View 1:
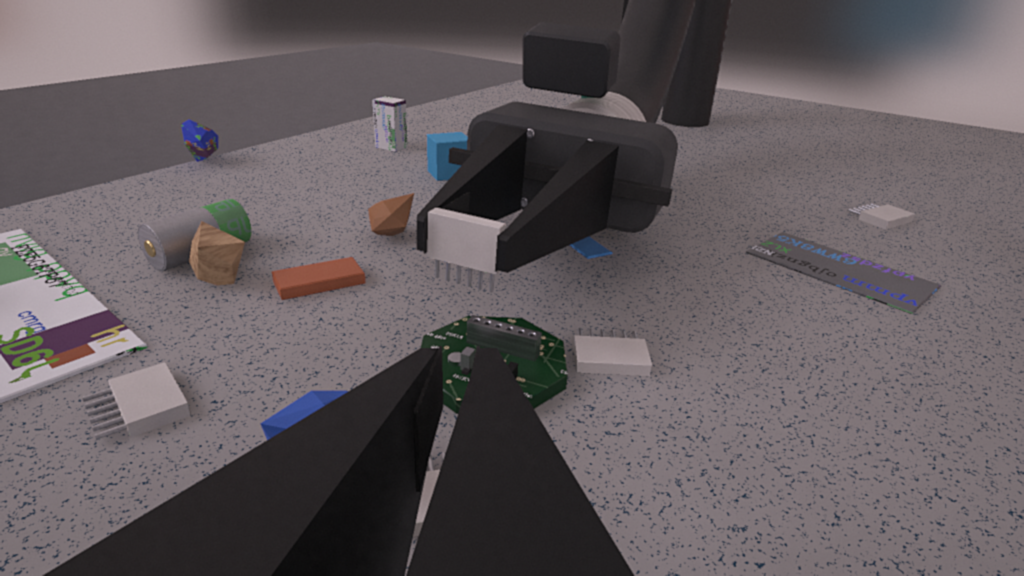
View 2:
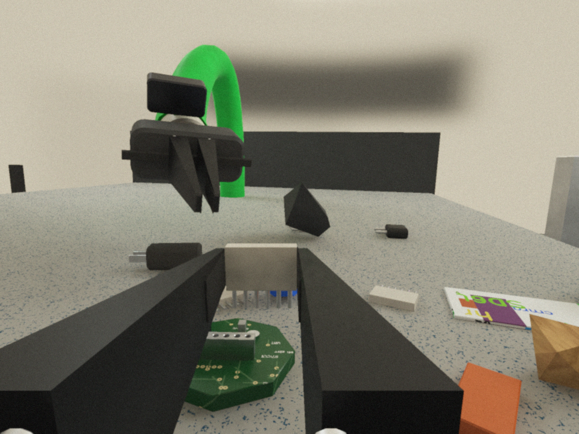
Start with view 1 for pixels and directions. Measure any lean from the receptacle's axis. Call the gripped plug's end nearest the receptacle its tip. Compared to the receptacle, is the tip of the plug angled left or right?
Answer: Left.
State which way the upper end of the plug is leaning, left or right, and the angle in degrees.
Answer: Right, 2 degrees
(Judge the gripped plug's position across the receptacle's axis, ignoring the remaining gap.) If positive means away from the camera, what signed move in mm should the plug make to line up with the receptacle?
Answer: -9 mm
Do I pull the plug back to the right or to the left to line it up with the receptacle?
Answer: right
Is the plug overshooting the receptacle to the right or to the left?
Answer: left
